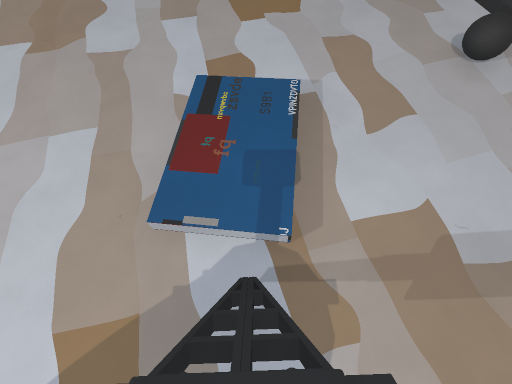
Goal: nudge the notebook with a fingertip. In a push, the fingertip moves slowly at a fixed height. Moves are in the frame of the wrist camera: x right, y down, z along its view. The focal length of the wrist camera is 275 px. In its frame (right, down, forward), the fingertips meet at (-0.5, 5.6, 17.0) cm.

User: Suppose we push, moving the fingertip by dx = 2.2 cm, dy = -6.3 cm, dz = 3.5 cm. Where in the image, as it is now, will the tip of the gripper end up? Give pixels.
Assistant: (279, 183)

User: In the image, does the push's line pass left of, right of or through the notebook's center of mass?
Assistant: Right of it

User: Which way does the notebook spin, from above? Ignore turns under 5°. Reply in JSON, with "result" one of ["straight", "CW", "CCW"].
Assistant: {"result": "CCW"}

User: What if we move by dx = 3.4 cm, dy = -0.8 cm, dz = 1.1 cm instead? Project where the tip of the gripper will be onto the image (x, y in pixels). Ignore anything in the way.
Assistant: (300, 264)

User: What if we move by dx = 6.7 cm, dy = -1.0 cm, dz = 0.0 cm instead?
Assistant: (357, 265)

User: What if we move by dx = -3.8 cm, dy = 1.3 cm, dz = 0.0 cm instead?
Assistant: (186, 304)
